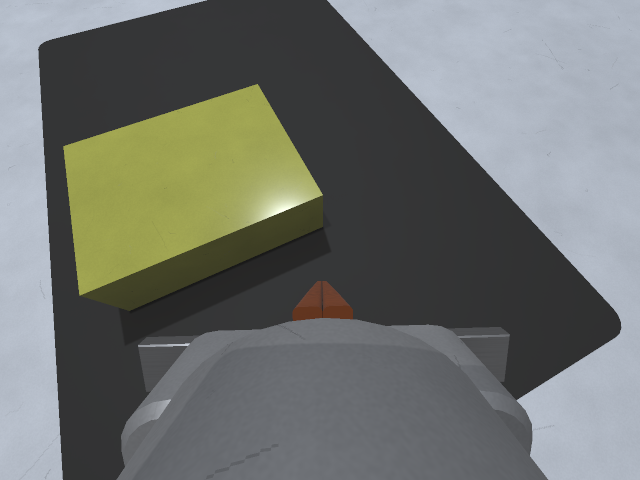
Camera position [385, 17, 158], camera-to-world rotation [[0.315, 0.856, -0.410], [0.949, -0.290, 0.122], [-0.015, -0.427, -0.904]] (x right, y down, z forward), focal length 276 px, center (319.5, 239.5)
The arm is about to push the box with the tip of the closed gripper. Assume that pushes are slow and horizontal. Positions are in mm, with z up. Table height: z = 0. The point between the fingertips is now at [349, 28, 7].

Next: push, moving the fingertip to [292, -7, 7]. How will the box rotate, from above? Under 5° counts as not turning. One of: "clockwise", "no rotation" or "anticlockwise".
no rotation
